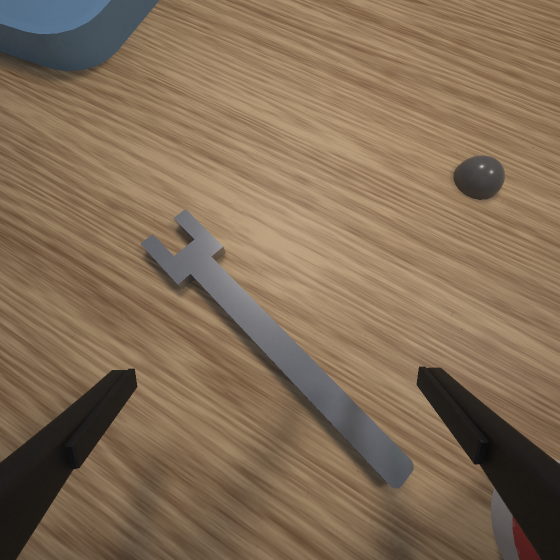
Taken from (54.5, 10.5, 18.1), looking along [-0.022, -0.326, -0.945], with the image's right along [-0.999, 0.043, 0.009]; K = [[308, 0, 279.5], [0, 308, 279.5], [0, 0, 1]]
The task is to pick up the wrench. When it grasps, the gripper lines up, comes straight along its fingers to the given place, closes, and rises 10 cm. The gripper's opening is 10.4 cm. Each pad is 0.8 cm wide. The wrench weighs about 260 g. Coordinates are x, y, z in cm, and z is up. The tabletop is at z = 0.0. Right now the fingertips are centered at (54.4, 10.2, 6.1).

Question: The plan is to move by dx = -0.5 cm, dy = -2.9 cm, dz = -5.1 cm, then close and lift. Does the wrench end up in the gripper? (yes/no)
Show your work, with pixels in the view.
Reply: Open fingertips: (190, 324) and (377, 323)
Their height above the table: 1.0 cm
Way in: clear.
The fingers overlap it by 0.2 cm from their tips.
They meet a corner or a slope.
That's too steep for friction to hold.
Answer: no

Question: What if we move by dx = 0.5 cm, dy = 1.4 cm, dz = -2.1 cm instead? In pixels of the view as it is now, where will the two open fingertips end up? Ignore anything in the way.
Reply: (142, 413) and (390, 411)

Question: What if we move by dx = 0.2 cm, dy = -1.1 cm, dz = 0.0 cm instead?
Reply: (133, 346) and (405, 345)
